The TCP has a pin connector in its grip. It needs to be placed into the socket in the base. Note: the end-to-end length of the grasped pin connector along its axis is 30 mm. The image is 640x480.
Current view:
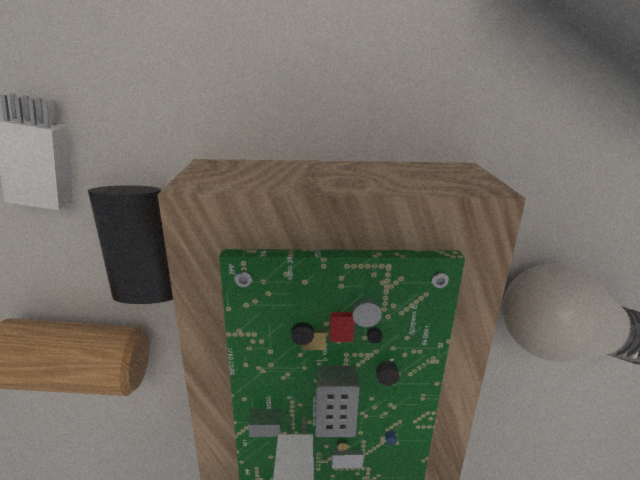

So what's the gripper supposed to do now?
Move the pin connector 10.1 mm right and 2.5 mm toward the camera. Then slide it straight in.
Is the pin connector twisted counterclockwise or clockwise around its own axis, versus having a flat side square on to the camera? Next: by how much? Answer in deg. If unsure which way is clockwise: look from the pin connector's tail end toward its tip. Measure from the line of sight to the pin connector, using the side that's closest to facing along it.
Counterclockwise, 3.7°
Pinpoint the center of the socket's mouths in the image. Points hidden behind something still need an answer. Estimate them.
[336, 412]
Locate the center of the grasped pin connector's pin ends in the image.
[297, 434]
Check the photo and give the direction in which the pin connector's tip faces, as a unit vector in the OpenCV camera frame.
[0.00, -0.39, 0.92]
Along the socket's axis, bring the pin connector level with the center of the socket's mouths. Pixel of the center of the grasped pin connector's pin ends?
[298, 420]
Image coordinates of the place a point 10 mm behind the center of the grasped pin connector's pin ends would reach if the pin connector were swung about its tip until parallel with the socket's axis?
[296, 470]
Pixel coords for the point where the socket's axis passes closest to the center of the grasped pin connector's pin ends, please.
[337, 425]
